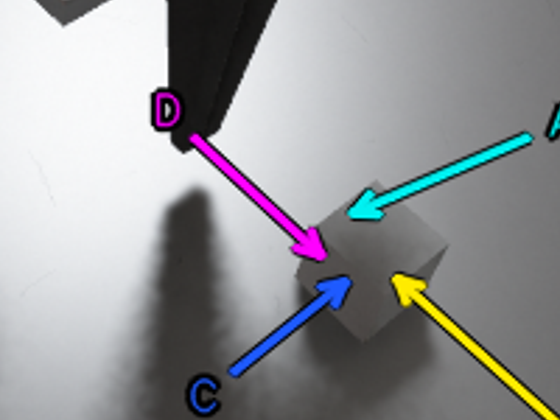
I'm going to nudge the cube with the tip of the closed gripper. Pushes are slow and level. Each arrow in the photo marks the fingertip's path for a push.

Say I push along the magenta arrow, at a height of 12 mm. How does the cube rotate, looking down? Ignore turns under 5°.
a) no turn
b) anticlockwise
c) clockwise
b
